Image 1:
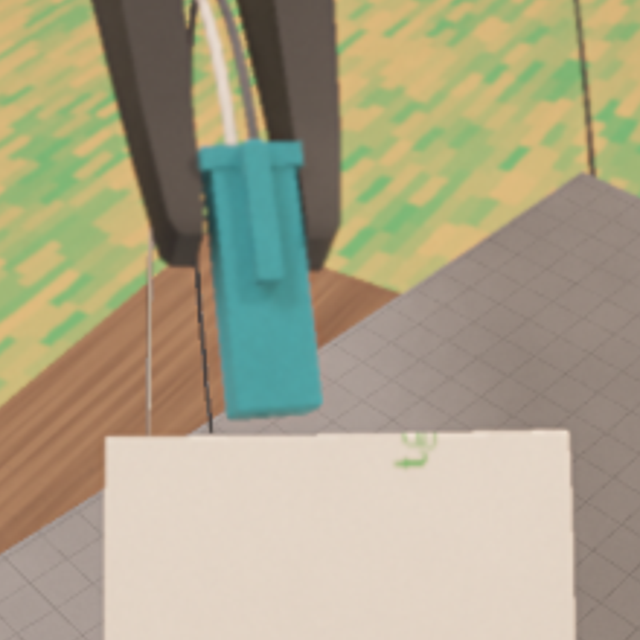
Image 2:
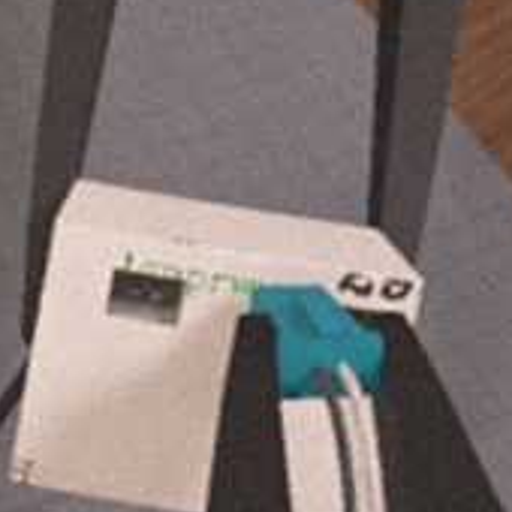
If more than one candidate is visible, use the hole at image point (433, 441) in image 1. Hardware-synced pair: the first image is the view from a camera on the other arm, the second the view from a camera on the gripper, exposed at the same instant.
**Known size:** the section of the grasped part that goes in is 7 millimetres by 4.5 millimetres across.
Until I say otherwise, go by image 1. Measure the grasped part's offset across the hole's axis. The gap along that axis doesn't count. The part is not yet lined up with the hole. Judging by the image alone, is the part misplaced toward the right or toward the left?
Toward the left
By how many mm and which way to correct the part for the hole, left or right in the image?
12.9 mm right
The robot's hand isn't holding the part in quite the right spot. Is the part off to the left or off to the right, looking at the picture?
It's off to the left.
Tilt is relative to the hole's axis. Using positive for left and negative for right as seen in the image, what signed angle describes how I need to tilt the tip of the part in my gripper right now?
5°
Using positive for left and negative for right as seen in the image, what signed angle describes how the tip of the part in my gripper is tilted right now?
-5°
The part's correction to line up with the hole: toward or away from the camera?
Away
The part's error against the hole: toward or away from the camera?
Toward
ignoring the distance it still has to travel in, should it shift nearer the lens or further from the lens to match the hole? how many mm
further from the lens, 3.6 mm
